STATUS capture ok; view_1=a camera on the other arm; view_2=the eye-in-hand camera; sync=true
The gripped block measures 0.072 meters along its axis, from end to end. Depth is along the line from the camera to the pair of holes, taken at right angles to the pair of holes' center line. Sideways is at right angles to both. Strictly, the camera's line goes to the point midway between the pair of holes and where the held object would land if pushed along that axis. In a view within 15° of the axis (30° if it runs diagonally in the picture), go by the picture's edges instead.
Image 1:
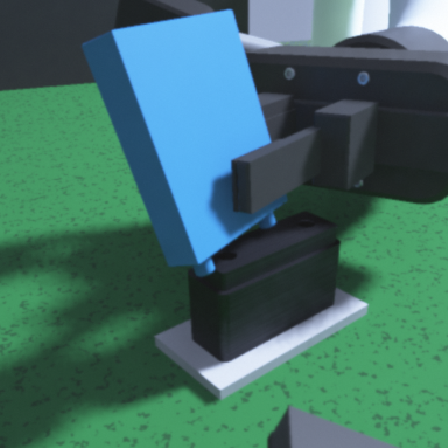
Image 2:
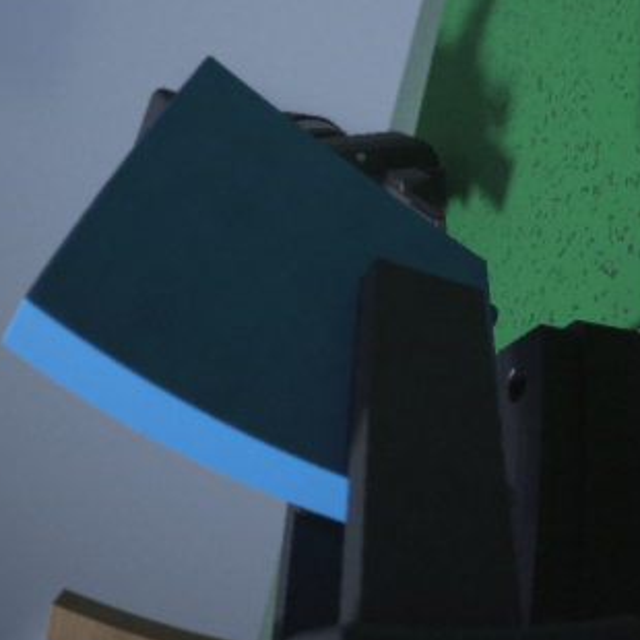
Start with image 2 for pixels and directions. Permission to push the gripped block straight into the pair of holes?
No. Swing the gripped block's back end 11° toward the bottom of the picture and 18° to the far side, pivoting on its tip. Turn it 17° clockwise, as seen from its back end. Move the gripped block 15 mm toward the bottom of the picture and 6 mm to the near side. Then push it straight in.
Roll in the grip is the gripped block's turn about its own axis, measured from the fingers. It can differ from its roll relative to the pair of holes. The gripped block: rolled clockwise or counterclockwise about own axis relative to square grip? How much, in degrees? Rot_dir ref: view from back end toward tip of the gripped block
0°
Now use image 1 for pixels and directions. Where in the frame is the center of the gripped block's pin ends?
(239, 247)
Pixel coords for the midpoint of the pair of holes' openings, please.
(268, 238)
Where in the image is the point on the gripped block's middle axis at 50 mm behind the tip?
(189, 100)
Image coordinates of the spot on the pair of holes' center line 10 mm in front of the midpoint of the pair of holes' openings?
(269, 213)
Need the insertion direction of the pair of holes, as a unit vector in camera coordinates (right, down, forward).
[-0.03, 0.84, 0.55]
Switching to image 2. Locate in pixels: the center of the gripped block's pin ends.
(495, 403)
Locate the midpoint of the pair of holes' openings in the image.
(510, 490)
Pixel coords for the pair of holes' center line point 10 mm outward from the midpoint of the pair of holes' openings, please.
(453, 484)
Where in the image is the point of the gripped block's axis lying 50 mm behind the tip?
(248, 264)
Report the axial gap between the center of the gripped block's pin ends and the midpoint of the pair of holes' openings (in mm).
3 mm
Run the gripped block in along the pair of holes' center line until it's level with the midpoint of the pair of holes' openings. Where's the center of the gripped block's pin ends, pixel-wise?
(508, 405)
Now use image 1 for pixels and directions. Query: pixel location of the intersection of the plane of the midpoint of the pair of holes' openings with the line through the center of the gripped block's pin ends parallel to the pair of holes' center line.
(239, 254)
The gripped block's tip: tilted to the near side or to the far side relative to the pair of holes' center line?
Near side
